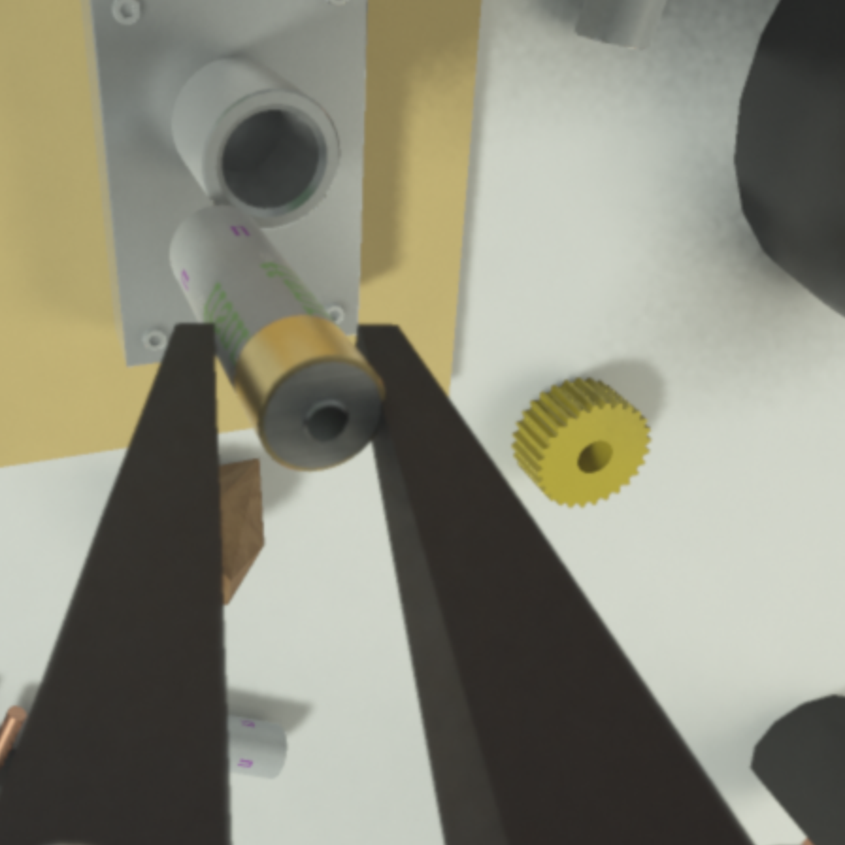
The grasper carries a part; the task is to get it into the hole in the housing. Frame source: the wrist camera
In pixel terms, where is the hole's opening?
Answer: (272, 162)
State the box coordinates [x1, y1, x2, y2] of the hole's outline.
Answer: [223, 111, 320, 211]
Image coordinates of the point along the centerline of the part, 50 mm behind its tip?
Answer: (323, 416)
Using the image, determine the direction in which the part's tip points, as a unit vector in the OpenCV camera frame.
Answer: [-0.22, -0.47, 0.86]
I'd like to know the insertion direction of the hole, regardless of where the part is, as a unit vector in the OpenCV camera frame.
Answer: [-0.21, -0.47, 0.86]
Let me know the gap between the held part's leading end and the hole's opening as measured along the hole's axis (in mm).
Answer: 2 mm
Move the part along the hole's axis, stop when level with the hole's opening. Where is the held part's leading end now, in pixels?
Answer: (212, 244)
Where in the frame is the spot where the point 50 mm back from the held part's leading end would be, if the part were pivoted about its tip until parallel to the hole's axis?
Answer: (319, 417)
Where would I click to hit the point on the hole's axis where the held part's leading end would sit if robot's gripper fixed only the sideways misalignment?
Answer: (276, 166)
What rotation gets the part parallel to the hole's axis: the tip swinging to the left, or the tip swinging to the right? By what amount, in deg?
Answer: right, 1°
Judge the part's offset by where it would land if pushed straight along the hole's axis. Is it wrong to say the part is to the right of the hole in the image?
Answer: Yes
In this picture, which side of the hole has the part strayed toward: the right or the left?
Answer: It has strayed toward the left.
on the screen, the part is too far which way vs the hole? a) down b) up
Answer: a
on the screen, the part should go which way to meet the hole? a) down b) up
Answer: b
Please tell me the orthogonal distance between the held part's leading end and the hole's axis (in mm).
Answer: 15 mm
